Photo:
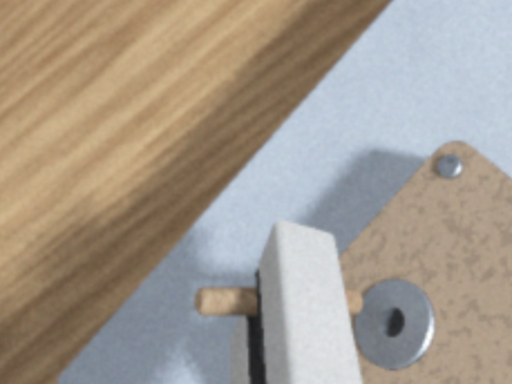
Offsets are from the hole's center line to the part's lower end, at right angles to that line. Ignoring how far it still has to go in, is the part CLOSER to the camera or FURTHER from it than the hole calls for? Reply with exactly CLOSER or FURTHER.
FURTHER
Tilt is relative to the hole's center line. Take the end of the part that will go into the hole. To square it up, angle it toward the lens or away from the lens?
Away from the lens
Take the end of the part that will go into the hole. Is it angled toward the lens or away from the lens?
Toward the lens
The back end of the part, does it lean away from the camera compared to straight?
Yes
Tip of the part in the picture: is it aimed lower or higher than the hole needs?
higher
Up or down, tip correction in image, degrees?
Down 22°
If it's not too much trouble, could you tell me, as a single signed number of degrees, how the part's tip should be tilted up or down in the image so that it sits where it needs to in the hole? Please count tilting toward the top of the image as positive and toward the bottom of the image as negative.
-22°
